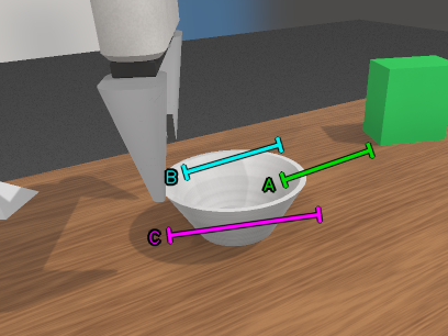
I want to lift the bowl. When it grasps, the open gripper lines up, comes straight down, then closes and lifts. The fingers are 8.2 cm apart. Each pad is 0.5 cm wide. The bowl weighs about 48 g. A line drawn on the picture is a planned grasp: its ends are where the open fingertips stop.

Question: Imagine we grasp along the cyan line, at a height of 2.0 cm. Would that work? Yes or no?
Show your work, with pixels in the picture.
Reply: Open fingertips: (185, 172) and (279, 144)
Way in: clear.
Between the pads: nothing. They close 0.7 cm to the side of it.
Answer: No
